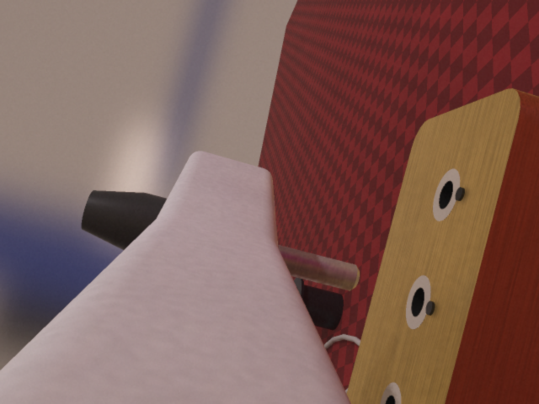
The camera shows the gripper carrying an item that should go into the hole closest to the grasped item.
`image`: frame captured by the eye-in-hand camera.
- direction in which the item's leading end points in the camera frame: [0.96, 0.26, 0.12]

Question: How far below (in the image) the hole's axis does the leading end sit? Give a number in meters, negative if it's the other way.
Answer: -0.001

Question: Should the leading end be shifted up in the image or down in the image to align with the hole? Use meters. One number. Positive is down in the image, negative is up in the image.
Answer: 0.001
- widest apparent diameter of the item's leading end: 19 px
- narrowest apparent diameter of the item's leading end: 6 px
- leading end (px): x=356, y=278
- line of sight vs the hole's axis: 67°
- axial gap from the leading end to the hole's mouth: 0.009 m

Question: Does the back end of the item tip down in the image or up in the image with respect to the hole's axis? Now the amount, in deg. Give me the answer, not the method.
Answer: 0°
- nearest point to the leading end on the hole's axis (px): x=358, y=286
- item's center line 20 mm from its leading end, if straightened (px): x=227, y=244

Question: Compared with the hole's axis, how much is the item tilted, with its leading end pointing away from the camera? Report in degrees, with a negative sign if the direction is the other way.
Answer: 1

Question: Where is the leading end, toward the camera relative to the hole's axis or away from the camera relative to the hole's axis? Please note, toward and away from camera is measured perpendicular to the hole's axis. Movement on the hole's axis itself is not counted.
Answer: away

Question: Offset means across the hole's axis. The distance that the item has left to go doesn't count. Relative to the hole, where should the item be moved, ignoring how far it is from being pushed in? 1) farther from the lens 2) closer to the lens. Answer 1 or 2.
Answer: 2
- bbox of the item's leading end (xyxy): [352, 269, 359, 287]
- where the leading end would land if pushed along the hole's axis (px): x=414, y=294
